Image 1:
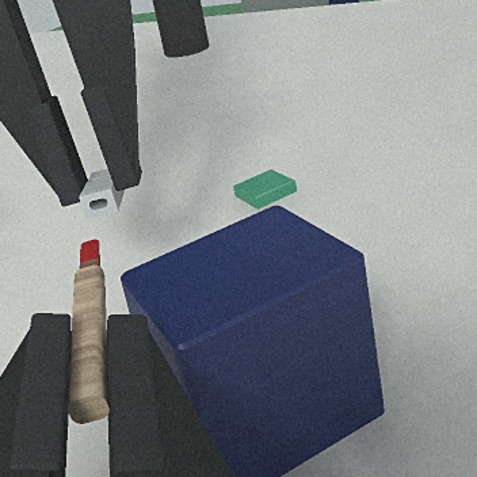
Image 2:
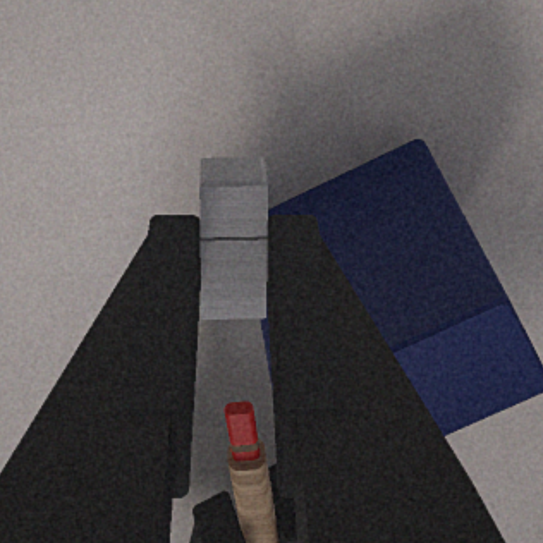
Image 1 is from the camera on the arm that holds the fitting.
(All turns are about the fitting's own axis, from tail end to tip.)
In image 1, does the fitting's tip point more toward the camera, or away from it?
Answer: Away

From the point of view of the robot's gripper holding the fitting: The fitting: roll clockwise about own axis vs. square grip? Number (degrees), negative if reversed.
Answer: -20

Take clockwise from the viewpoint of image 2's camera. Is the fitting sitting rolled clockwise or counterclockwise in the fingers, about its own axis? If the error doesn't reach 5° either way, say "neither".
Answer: Clockwise
